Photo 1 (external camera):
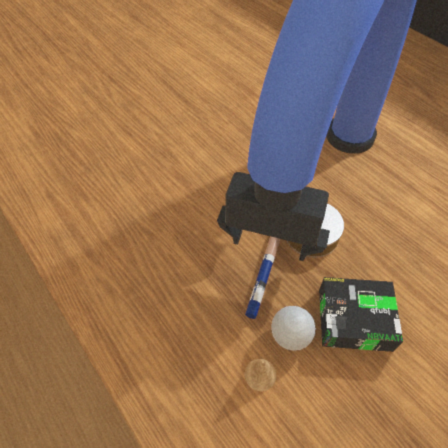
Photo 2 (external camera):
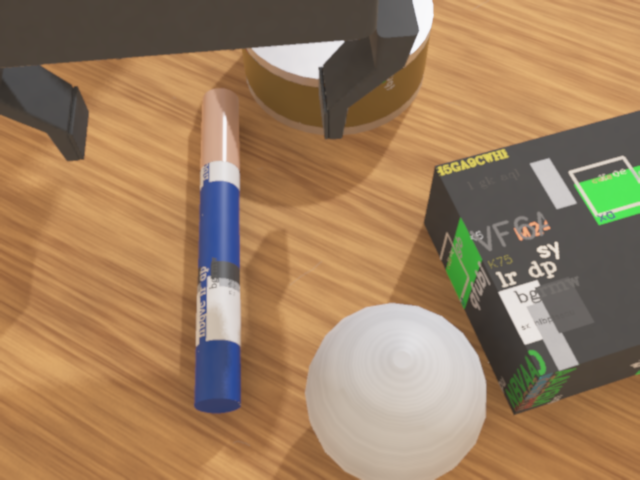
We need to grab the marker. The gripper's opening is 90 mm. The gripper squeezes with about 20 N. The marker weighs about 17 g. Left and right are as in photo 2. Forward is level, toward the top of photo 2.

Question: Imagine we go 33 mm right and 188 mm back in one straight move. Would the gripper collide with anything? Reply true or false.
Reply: true
